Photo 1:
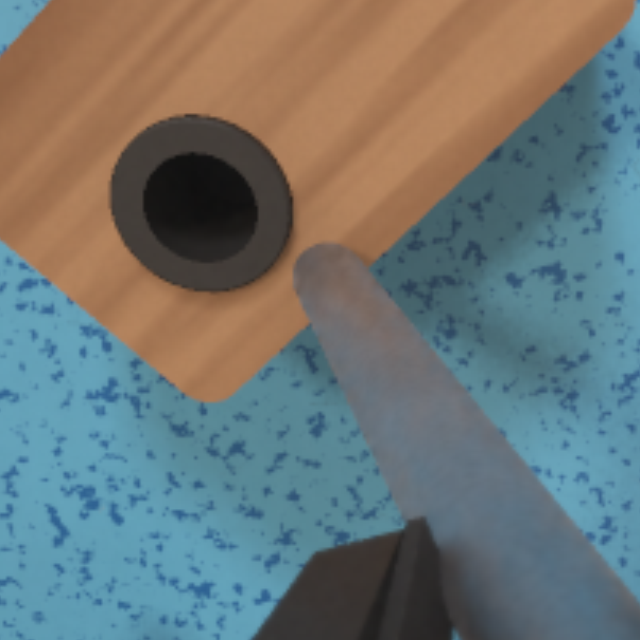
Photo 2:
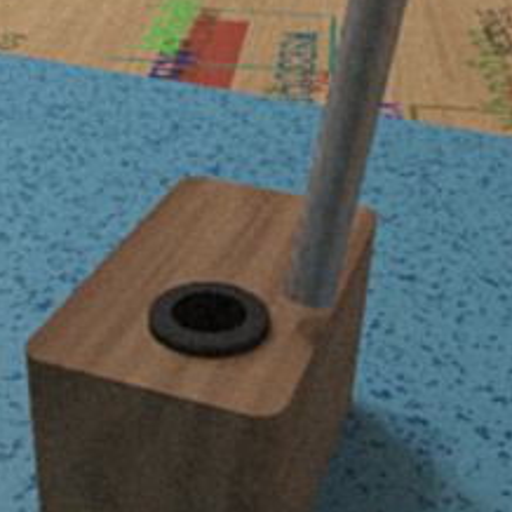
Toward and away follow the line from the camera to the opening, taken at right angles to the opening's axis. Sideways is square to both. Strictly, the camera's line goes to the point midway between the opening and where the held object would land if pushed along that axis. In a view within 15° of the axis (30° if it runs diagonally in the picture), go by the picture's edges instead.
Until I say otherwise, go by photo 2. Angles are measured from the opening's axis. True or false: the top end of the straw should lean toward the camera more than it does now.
True

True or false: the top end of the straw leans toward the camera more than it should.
False

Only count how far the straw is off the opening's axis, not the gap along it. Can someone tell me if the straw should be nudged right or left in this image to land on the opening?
It should be nudged left.

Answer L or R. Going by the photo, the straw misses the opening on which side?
R

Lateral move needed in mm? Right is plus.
-16.8 mm

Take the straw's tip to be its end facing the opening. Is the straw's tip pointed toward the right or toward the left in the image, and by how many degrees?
Toward the left, 7°
